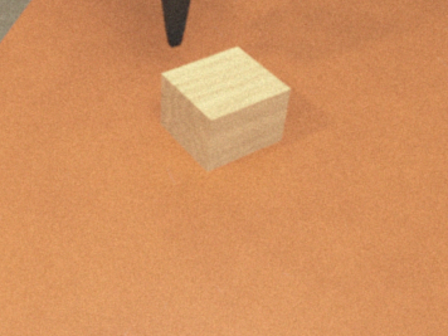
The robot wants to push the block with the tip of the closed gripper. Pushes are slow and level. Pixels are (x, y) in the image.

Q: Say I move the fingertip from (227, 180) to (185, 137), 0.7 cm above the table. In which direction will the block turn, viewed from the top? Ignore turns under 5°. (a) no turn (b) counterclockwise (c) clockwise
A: c
